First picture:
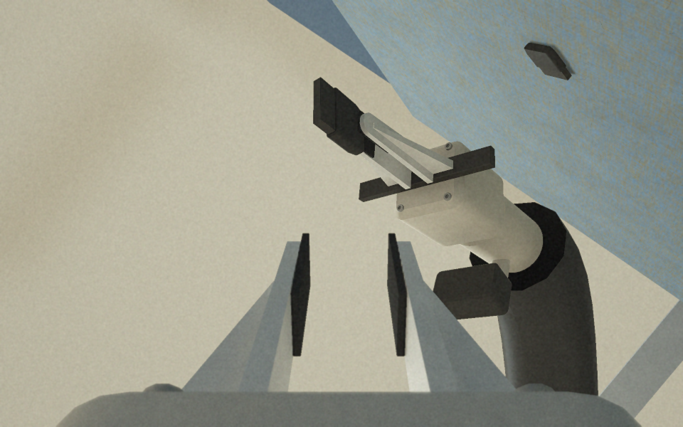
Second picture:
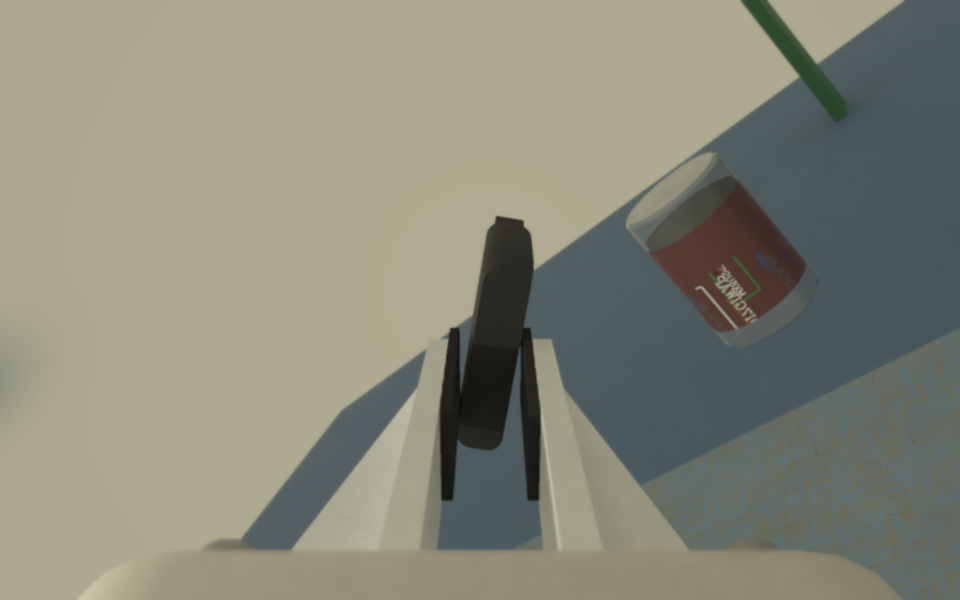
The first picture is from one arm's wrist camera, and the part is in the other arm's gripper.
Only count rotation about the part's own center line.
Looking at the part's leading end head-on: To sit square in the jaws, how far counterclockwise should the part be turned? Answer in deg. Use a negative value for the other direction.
-9
